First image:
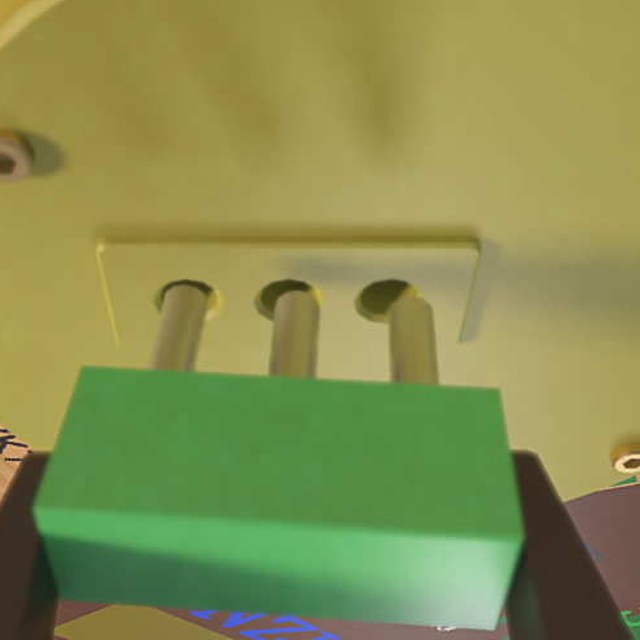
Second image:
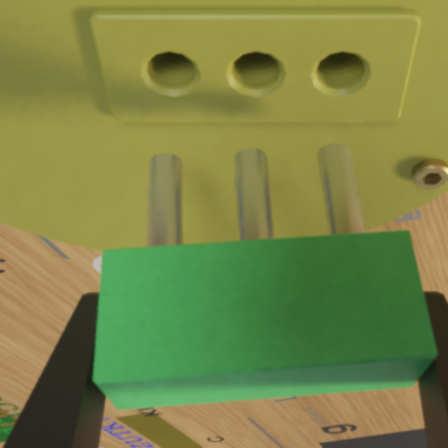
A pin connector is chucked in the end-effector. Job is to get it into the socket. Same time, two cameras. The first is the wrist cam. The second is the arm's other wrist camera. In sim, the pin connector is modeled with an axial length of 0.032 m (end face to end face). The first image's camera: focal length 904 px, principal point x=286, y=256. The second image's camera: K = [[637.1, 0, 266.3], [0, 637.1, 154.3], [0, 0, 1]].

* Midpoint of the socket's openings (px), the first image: x=288, y=302
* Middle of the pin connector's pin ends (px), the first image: x=297, y=307
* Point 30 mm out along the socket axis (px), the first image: x=291, y=539
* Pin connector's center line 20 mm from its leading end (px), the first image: x=285, y=457
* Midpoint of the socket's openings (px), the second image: x=255, y=74
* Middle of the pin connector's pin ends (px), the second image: x=250, y=157
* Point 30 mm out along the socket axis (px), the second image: x=254, y=253
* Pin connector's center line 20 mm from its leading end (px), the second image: x=260, y=290
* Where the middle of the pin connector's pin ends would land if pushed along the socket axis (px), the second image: x=250, y=118
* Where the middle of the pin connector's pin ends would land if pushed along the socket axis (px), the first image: x=296, y=252

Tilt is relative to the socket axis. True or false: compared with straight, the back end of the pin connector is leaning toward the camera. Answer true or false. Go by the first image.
true

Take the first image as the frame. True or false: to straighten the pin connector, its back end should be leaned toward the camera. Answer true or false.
false

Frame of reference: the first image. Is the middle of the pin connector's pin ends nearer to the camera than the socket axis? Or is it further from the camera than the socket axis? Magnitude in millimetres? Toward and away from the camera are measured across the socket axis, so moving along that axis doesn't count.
8.7 mm nearer

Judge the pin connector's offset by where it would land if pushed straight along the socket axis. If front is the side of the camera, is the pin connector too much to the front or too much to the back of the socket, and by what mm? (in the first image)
Too much to the front, 8.7 mm.

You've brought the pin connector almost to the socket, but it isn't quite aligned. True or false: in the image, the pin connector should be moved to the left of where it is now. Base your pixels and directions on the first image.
True

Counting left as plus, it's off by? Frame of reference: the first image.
-1.0 mm

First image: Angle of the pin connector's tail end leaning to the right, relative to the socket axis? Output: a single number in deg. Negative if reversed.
-4.0

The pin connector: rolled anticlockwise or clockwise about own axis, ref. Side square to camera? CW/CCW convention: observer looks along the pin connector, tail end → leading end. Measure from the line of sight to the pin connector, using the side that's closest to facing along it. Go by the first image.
Anticlockwise
